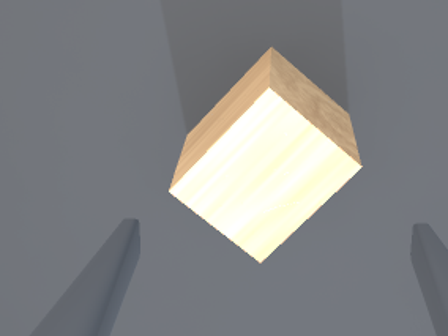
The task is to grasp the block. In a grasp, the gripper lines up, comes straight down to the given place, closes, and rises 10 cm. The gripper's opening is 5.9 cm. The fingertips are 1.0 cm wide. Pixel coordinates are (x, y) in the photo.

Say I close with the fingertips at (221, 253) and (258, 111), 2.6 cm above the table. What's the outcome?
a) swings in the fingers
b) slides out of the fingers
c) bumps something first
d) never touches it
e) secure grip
c
